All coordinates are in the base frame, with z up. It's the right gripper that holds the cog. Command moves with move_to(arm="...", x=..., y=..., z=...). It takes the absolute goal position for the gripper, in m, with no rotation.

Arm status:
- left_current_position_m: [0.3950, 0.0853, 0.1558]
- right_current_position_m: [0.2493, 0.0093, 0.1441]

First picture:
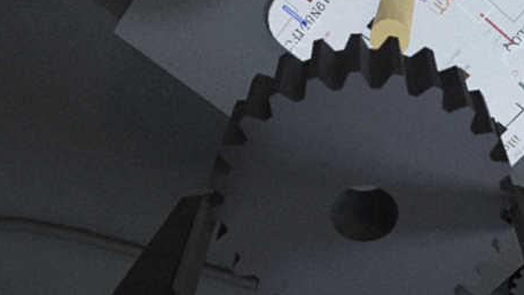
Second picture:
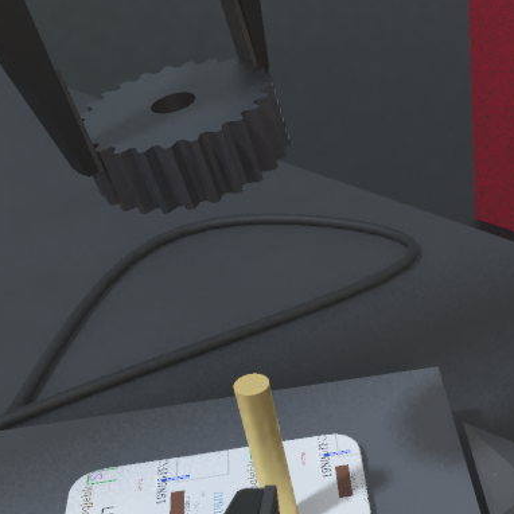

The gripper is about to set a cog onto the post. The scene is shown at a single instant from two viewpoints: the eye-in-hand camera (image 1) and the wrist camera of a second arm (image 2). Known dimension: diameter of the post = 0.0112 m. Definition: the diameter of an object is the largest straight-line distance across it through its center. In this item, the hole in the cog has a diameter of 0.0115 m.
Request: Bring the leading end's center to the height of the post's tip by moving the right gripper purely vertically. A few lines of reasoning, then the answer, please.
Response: Now at [0.2493, 0.0093, 0.1441]
Move by [0.0000, 0.0000, -0.0738]
x: 0.2493 + 0.0000 = 0.2493
y: 0.0093 + 0.0000 = 0.0093
z: 0.1441 - 0.0738 = 0.0703
So: move_to(arm="right", x=0.2493, y=0.0093, z=0.0703)
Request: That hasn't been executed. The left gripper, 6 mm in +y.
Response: move_to(arm="left", x=0.3950, y=0.0913, z=0.1558)
